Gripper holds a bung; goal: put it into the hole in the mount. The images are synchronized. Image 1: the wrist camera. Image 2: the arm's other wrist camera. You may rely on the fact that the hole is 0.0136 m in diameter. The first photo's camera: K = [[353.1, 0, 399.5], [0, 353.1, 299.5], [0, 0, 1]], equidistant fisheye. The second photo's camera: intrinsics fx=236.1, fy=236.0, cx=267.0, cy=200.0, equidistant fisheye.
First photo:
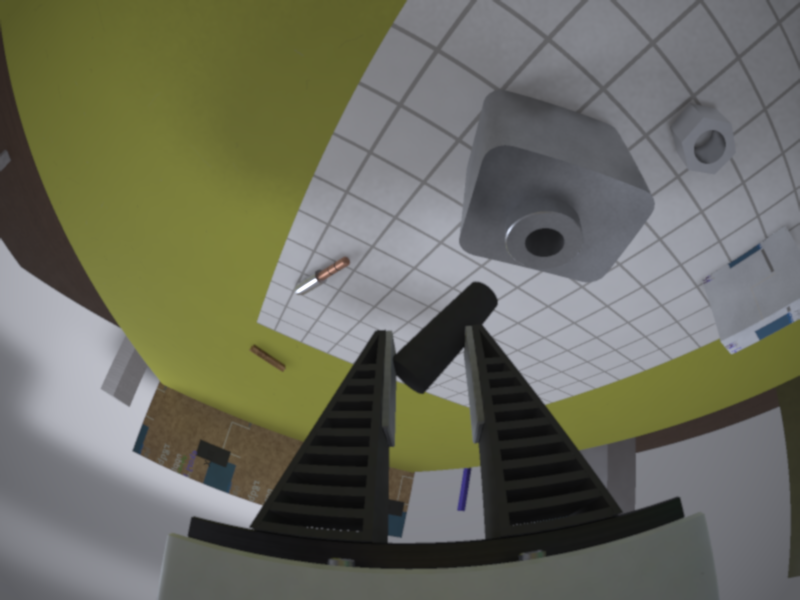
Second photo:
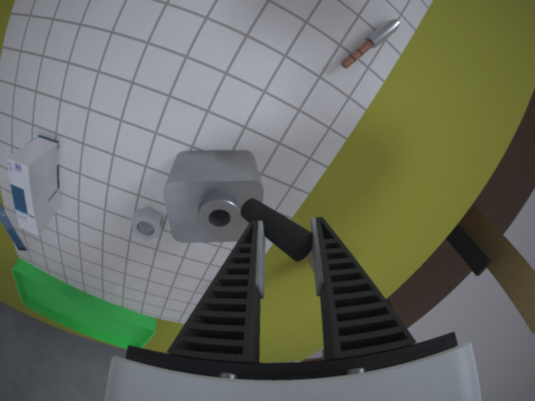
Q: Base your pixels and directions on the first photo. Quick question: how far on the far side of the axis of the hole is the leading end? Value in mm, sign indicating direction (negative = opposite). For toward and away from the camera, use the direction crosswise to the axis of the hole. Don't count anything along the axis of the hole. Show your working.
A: The first photo: leading end at (483, 295), hole at (544, 243)
The second photo: leading end at (249, 208), hole at (219, 218)
Let g be the gap along the axis, d the offset away from the first photo's camera, and s the offset to the right in the first photo
s ≈ -20.9 mm
In the first photo it looks 15.4 mm out along the axis: 0.71 g + 0.7 d + 0.09 s = 15.4
In the second photo it looks -5.0 mm out along the axis: 0.63 g - 0.72 d + 0.28 s = -5.0
Solving: g = 13.7 mm, d = 10.8 mm
=> 10.8
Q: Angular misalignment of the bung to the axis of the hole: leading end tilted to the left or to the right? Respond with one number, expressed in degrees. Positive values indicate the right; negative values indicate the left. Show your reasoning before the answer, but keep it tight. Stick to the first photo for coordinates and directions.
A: Leading end at (483, 295)
30 mm back along its center line: (425, 357)
If it were straight, that would be at (476, 378)
The difference has a component of 51.4 px to the left
At about 3.34 px/mm, that's 51.4 / 3.34 = 15.4 mm
Its rear end leans asin(15.4 / 30) = 31° that way, so its leading end points to the right
=> 31
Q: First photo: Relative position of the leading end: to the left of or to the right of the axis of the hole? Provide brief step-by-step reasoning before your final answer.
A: Leading end at (483, 295), hole at (544, 243)
Gap along the axis ≈ 13.7 mm
Pushed straight in, it lands at (485, 264)
Its miss has a component of 59.9 px to the left
Scale that way ≈ 2.86 px/mm
Offset = 59.9 / 2.86 = 20.9 mm
=> Left
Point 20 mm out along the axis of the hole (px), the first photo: (549, 291)
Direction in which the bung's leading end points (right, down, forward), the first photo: [0.68, -0.62, 0.40]
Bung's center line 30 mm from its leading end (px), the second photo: (290, 237)
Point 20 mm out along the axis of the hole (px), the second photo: (219, 241)
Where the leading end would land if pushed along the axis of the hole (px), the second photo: (247, 194)
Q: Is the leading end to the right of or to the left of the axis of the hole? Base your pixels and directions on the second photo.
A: Right
